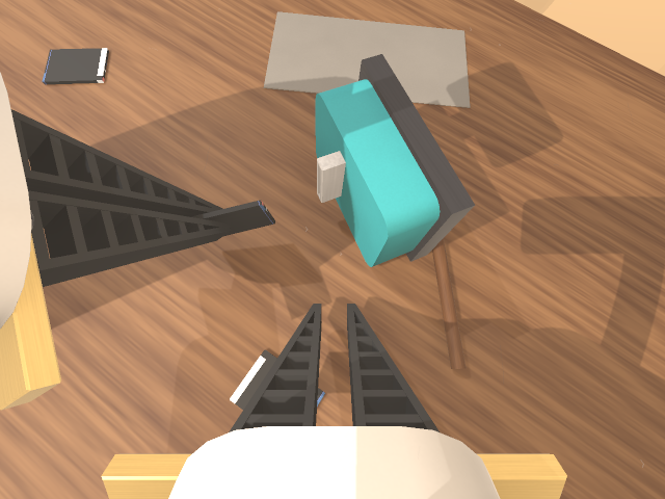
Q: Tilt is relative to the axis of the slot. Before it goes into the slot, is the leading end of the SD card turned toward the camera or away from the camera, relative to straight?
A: toward
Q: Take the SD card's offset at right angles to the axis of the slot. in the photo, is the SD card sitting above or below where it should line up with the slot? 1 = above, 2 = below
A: 2
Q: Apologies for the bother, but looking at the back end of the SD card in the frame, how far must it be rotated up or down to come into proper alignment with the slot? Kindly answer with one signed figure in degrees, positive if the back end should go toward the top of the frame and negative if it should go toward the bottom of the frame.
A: -6°
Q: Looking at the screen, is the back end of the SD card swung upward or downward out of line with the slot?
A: upward
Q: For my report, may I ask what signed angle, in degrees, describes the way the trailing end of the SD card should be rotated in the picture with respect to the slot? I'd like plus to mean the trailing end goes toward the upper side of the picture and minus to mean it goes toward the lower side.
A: -6°
